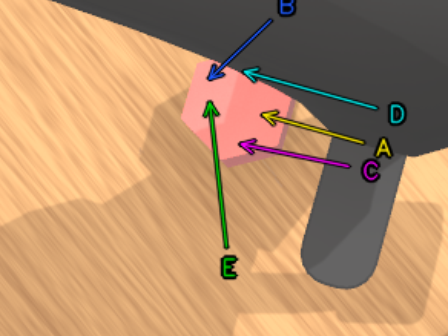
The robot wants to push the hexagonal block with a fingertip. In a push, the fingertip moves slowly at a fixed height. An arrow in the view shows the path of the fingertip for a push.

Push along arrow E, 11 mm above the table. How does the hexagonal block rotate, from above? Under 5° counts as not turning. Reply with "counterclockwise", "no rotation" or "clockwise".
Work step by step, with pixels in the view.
The push goes from [226, 247] to [209, 103].
In the view, it goes mostly up.
The center of mass is at [240, 110].
The push's line passes left of the center of mass.
Pushing up, left of the center of mass, turns it clockwise.
Answer: clockwise
